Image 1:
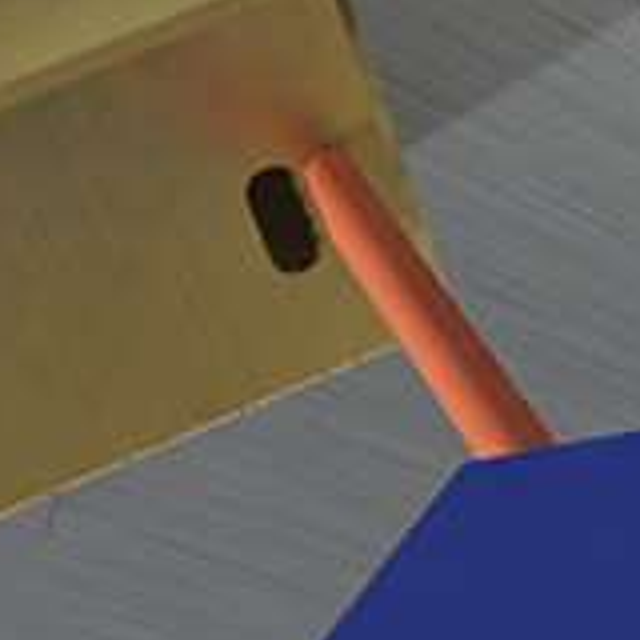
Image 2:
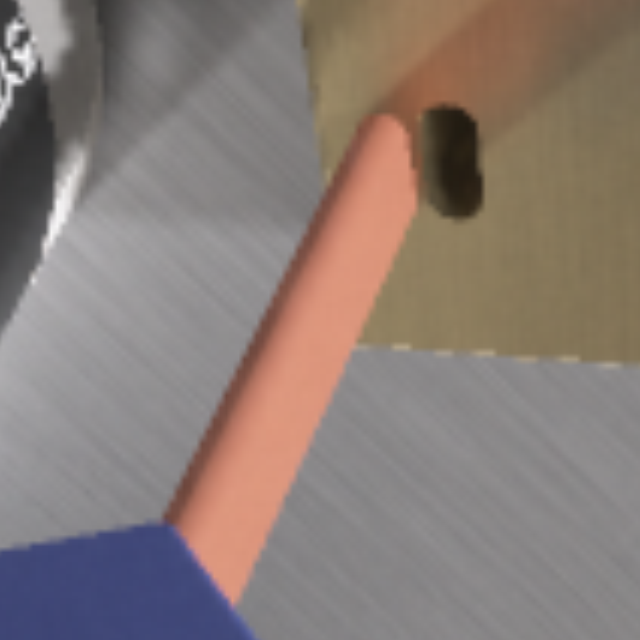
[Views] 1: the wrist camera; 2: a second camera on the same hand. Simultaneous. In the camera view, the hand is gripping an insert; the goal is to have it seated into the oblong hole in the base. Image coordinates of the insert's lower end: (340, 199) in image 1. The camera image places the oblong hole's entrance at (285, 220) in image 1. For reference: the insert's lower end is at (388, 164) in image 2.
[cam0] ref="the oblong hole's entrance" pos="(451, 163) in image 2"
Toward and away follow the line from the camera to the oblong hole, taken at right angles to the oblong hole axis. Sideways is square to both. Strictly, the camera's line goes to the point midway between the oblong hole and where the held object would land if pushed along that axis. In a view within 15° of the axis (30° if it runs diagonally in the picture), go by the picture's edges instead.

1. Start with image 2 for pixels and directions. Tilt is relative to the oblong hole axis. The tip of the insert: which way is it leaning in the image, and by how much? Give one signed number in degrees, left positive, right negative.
-2°
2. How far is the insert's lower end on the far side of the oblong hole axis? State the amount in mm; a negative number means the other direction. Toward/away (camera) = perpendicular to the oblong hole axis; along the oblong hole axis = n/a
1
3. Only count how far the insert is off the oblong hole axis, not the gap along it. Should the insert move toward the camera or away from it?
toward
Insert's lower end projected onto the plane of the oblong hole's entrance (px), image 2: (389, 162)
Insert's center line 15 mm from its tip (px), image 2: (303, 344)
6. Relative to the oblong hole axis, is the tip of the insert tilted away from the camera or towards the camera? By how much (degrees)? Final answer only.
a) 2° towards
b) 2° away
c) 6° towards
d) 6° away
a
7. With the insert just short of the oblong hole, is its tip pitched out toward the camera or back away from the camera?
Out toward the camera
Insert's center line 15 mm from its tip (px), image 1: (433, 333)
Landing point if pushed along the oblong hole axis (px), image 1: (339, 196)
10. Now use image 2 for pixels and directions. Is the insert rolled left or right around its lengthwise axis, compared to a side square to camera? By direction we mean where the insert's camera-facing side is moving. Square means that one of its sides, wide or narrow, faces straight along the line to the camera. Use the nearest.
Left
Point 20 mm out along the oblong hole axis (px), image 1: (390, 423)
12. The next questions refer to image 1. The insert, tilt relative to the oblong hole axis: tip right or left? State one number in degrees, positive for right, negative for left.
-3
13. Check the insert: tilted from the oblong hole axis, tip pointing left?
Yes
